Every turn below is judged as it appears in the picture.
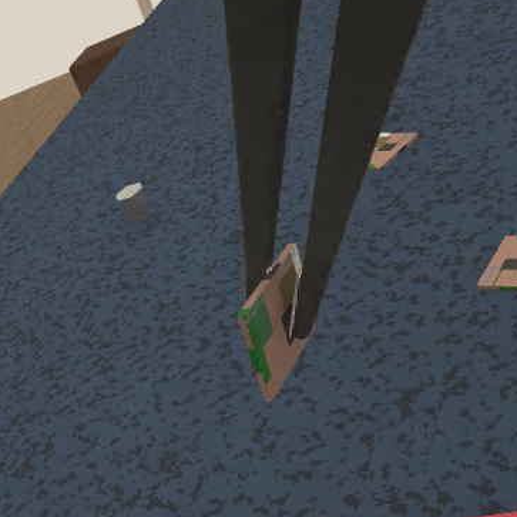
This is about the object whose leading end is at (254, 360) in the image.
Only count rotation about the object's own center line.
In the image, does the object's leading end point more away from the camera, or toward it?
toward
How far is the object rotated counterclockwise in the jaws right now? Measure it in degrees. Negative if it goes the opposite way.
19
